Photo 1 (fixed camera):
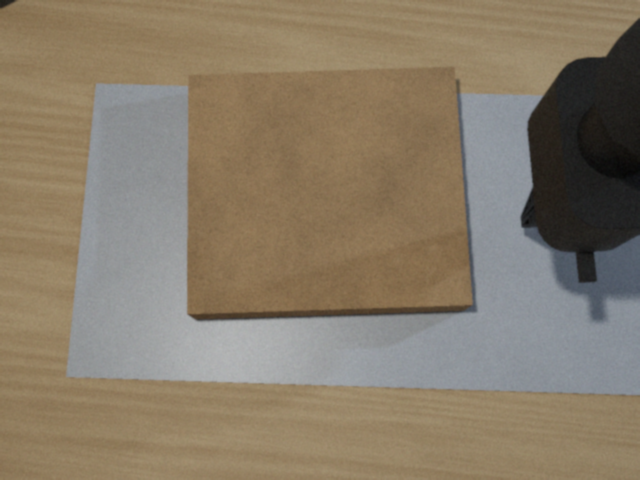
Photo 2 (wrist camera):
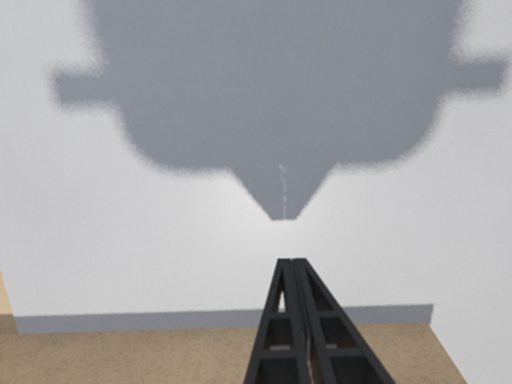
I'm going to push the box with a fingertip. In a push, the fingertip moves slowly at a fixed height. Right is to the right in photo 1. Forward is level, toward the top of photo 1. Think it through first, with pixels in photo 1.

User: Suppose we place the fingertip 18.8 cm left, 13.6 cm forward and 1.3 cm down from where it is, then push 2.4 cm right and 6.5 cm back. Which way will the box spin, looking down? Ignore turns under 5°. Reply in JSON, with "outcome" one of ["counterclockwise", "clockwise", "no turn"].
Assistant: Center of mass: (325, 191)
Path: (278, 62) to (308, 138)
Looking along the push, its line passes 0.3 cm left of the center of mass.
That leaves almost no lever to turn it.
Answer: {"outcome": "no turn"}
